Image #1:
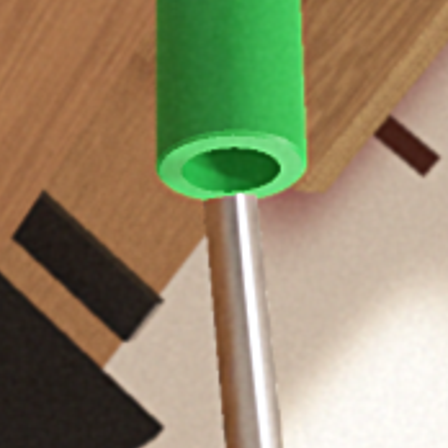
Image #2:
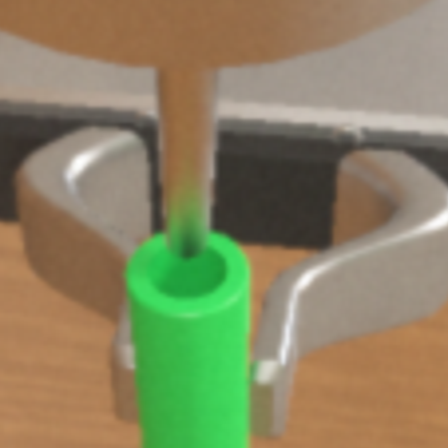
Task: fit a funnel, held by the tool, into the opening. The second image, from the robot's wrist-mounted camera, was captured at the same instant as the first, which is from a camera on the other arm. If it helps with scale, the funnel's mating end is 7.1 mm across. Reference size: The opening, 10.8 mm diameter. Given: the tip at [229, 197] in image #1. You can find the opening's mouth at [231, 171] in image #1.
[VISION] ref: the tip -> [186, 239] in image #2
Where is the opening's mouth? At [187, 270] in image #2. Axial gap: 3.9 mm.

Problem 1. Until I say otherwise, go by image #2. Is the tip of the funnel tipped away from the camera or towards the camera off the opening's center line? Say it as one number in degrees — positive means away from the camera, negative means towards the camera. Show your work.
If it were straight, the funnel would be seen about 47° from end-on
It's seen about 26° from end-on
Its rear end leans 47 - 26 = 21° towards the camera, so its tip points away from the camera
Answer: 21
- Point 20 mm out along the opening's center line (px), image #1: [234, 349]
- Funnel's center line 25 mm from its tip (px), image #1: [252, 429]
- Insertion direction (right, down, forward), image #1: [-0.01, -0.98, 0.21]
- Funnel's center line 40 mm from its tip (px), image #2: [187, 63]
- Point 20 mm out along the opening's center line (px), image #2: [182, 150]
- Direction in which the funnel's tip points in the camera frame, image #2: [0.02, 0.30, 0.95]
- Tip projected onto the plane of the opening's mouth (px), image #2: [187, 260]
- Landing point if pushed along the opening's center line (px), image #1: [229, 163]
